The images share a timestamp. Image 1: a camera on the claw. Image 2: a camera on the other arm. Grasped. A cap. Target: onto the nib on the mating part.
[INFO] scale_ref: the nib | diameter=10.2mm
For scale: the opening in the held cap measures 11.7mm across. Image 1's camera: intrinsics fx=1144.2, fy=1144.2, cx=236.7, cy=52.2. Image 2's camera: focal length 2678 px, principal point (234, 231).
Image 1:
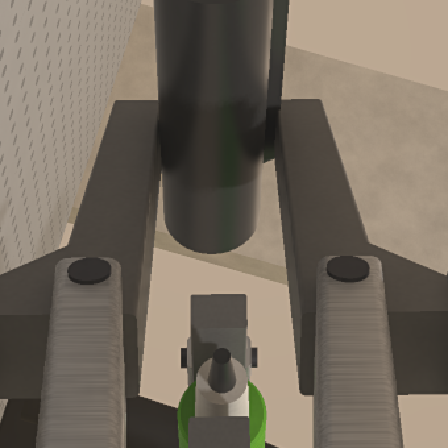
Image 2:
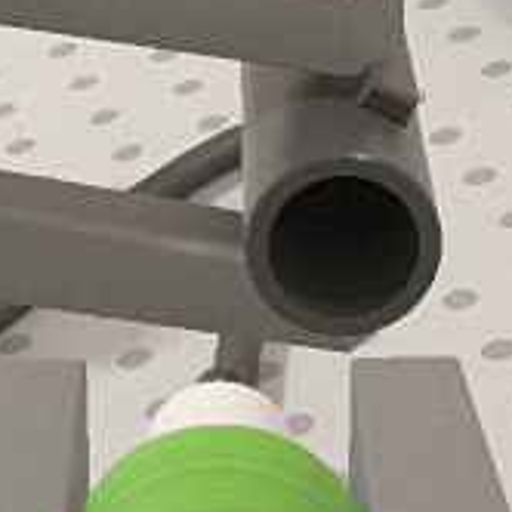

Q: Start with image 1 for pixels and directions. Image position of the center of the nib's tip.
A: (221, 356)
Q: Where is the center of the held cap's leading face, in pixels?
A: (211, 213)
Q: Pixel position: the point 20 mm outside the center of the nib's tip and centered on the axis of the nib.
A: (221, 298)
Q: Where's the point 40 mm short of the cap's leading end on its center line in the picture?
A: (213, 44)
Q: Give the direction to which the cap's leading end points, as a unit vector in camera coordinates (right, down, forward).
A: [-0.02, 0.66, 0.75]
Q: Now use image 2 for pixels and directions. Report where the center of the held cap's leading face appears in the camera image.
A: (343, 247)
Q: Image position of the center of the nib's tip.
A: (218, 388)
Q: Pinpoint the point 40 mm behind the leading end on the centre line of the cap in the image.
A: (325, 83)
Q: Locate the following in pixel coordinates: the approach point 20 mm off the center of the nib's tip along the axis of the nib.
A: (217, 275)
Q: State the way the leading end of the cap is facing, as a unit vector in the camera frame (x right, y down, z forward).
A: [0.00, 0.36, -0.93]
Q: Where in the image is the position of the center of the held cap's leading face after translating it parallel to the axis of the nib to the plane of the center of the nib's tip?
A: (364, 408)
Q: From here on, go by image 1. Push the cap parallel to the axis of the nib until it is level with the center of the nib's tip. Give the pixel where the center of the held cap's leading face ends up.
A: (212, 305)
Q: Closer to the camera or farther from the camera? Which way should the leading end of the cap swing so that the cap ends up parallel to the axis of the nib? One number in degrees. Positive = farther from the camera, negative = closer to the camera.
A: 0
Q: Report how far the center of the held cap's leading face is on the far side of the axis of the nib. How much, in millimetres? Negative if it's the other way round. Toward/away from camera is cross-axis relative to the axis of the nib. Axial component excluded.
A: 9.6
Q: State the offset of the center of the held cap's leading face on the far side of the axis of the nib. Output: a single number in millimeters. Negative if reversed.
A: 9.6
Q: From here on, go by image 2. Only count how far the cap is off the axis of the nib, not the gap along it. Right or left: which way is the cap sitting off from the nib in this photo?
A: right
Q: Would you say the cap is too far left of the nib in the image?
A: No
